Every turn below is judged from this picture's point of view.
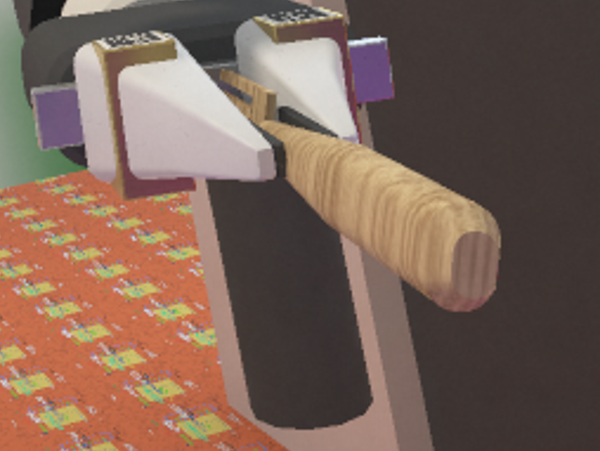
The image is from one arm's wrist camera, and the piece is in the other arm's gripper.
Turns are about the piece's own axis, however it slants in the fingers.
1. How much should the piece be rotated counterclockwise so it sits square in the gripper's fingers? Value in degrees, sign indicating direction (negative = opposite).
+15

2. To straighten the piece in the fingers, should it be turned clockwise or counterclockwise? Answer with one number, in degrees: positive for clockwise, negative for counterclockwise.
-15
